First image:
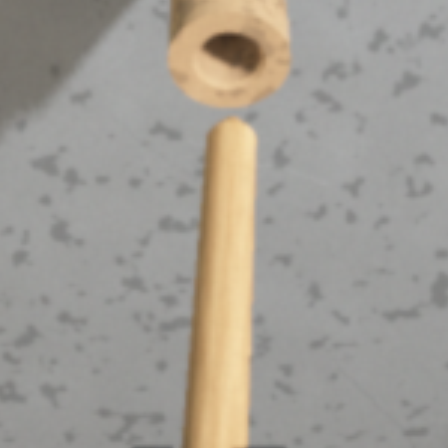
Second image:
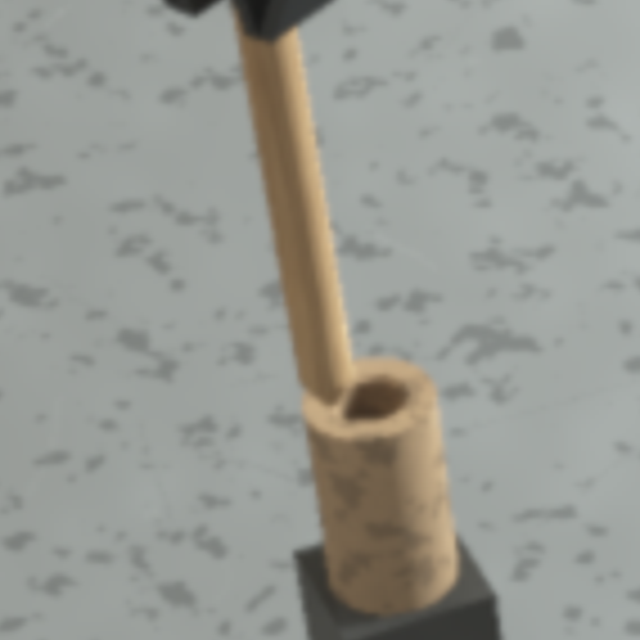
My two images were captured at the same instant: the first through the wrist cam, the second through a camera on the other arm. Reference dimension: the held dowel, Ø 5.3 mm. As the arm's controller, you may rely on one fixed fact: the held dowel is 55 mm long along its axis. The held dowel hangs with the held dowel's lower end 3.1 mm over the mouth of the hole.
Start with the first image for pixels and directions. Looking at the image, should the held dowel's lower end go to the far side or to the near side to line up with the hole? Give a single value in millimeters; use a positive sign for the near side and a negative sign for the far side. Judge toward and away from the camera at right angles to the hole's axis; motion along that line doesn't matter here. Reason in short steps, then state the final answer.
The first image: tip at (232, 120), hole at (229, 60)
The second image: tip at (330, 403), hole at (368, 397)
Let g be the gap along the axis, d the offset away from the first image's camera, and s the offset to the right in the first image
s ≈ 0.2 mm
In the first image it looks 6.4 mm out along the axis: 0.63 g + 0.78 d = 6.4
In the second image it looks -0.1 mm out along the axis: 0.8 g - 0.45 d - 0.4 s = -0.1
Solving: g = 3.2 mm, d = 5.7 mm
Final answer: 5.7
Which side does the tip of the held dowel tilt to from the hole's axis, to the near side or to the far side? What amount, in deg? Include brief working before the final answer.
Tip at (232, 120)
30 mm back along its center line: (219, 345)
If it were straight, that would be at (237, 352)
The difference has a component of 7.0 px to the near side
At about 7.56 px/mm, that's 7.0 / 7.56 = 0.9 mm
Its tail end leans asin(0.9 / 30) = 2° that way, so its tip points to the far side
Final answer: 2° to the far side
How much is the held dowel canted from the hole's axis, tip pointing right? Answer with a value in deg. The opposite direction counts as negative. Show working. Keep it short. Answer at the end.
Tip at (232, 120)
30 mm back along its center line: (219, 345)
If it were straight, that would be at (237, 352)
The difference has a component of 17.4 px left
At about 11.48 px/mm, that's 17.4 / 11.48 = 1.5 mm
Its tail end leans asin(1.5 / 30) = 3° that way, so its tip points right
Final answer: 3
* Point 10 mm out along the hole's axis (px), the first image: (230, 124)
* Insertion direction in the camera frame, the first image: [0.00, -0.53, 0.85]
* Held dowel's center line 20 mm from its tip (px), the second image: (299, 223)
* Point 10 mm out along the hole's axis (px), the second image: (357, 314)
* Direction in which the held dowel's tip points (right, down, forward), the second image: [0.05, 0.77, 0.64]
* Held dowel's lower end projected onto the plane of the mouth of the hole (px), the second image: (334, 429)
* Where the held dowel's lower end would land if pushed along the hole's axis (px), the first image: (231, 101)
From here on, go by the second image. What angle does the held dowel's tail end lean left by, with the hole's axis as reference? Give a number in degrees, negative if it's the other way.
1
